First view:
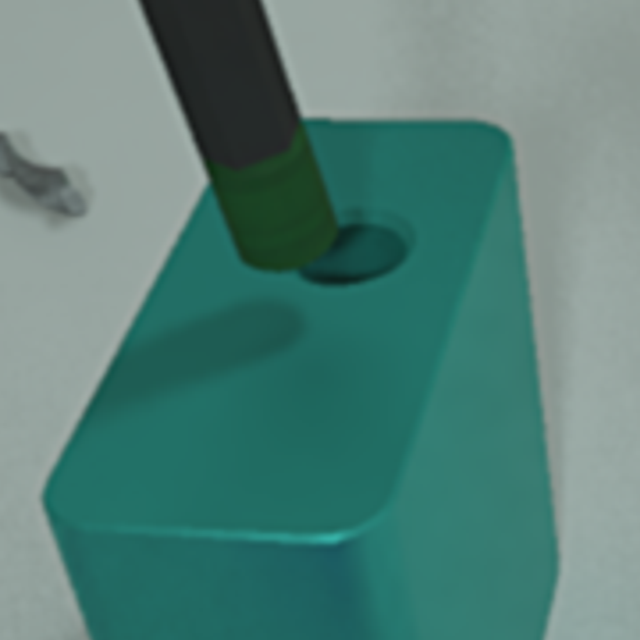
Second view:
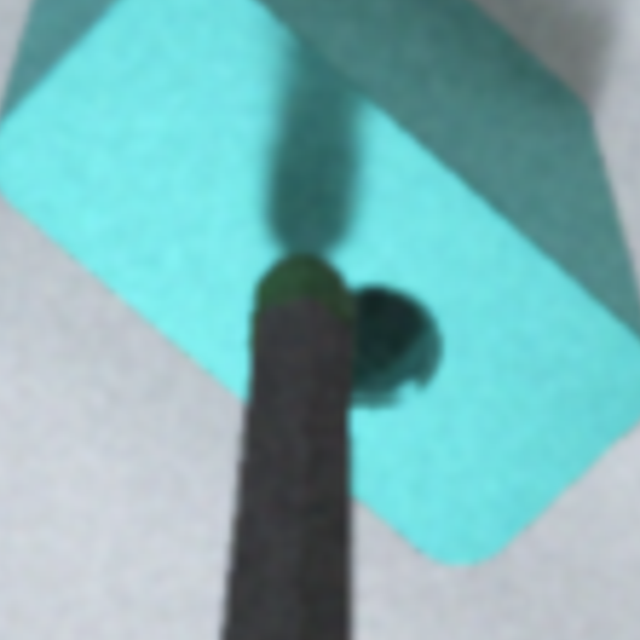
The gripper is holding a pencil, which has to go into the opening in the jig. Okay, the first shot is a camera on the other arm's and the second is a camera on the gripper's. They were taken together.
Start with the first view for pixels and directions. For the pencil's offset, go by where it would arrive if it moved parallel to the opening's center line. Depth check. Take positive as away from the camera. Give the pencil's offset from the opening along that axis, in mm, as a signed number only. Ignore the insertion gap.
-9.7
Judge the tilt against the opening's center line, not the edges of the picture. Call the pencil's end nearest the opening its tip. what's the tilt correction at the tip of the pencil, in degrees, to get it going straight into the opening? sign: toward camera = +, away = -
+3.7°
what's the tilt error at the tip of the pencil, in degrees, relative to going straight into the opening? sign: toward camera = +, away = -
-3.7°
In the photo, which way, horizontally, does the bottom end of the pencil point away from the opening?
Right
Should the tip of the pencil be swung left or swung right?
It should be swung left.
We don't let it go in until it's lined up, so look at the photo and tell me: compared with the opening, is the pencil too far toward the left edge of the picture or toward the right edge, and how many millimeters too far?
Toward the left edge, 5.4 mm
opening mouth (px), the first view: (348, 245)
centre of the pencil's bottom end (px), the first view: (290, 245)
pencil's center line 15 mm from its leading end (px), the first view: (241, 112)
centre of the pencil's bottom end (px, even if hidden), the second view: (302, 300)
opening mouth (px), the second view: (373, 347)
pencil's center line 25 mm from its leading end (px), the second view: (297, 399)
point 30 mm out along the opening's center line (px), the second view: (382, 513)
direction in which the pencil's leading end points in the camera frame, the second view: [0.03, -0.10, 0.99]
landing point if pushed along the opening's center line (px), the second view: (302, 264)
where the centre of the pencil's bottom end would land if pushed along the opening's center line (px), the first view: (304, 311)
